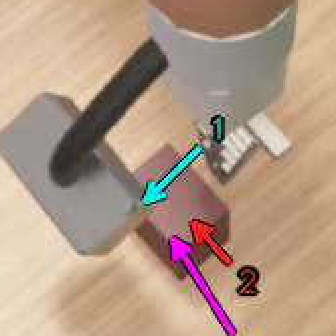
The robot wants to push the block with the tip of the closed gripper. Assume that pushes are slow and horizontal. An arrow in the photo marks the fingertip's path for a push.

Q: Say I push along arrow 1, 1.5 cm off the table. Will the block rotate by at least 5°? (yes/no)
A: yes
